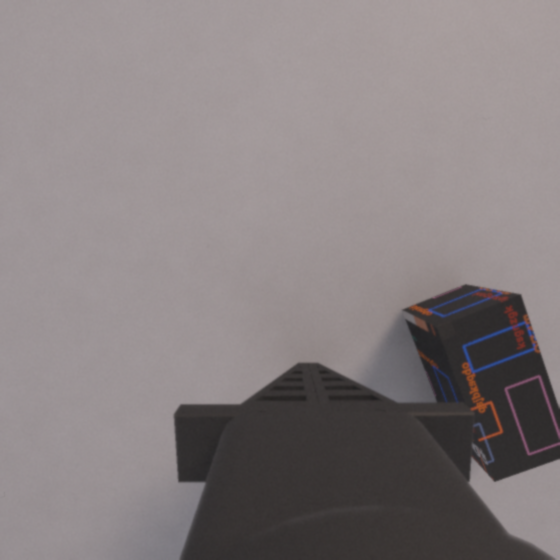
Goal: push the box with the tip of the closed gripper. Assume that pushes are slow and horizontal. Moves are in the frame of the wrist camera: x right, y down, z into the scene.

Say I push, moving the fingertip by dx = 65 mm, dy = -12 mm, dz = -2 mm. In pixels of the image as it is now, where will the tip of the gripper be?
(449, 348)

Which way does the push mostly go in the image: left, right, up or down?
right

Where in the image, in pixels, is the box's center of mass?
(478, 373)

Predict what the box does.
It slides, and turns clockwise by about 30° (seen from above).
